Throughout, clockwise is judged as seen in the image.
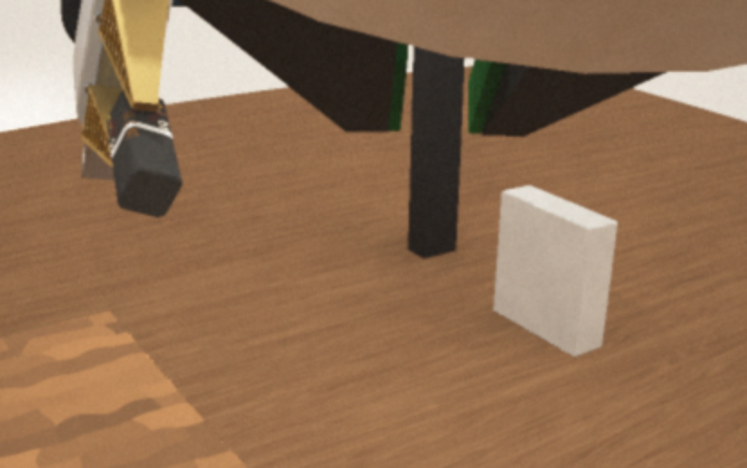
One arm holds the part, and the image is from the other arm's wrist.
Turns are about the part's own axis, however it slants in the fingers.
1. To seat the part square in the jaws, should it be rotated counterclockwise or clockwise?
counterclockwise
